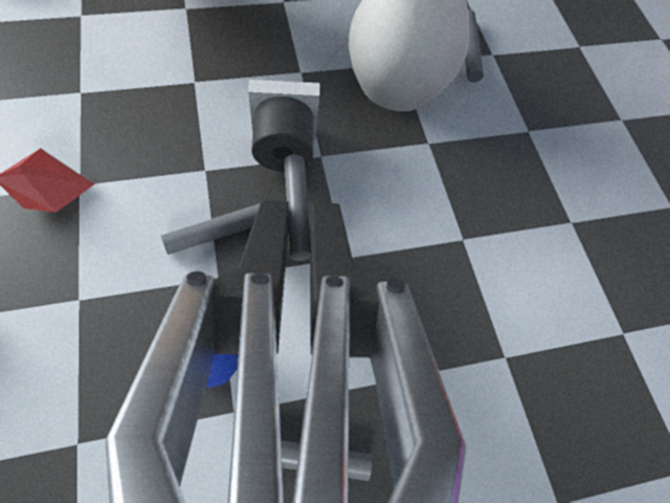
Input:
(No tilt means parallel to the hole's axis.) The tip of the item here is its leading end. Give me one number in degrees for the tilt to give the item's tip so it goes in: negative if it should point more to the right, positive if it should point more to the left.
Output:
-5°
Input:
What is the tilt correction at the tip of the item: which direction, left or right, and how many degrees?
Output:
Right, 5°
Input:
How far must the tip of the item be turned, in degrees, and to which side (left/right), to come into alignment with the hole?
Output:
5 degrees, right
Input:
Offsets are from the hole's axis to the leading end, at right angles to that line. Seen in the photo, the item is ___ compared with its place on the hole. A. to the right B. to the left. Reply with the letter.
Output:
A
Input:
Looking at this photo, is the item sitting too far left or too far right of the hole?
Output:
It's sitting too far right.
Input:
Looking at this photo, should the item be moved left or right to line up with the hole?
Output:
It should be moved left.
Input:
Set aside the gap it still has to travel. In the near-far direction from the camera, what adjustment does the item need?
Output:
Move it nearer the camera.
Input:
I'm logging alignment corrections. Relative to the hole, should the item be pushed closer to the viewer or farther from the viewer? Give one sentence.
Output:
It should be pushed closer to the viewer.
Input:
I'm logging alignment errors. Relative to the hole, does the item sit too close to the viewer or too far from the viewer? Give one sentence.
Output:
It sits too far from the viewer.
